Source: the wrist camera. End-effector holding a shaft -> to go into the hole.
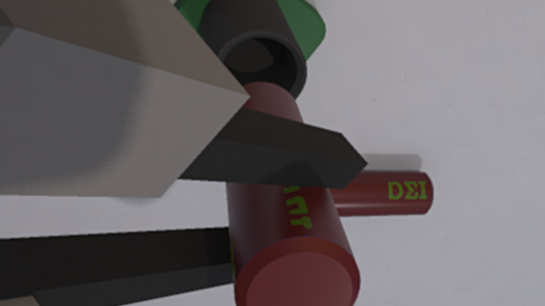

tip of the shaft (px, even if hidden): (260, 116)
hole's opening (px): (261, 74)
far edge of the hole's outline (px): (271, 106)
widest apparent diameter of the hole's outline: 76 px
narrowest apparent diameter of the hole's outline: 68 px
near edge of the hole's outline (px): (249, 41)
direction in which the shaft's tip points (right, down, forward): [-0.29, -0.47, 0.83]
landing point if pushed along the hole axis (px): (244, 66)
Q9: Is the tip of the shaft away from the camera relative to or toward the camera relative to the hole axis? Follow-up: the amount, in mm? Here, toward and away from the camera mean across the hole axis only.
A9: 4.6 mm toward
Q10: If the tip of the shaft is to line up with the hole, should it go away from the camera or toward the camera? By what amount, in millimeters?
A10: 4.6 mm away
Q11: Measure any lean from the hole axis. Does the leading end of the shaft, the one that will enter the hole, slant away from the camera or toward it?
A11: away
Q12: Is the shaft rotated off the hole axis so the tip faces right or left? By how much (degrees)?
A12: 1.7° right
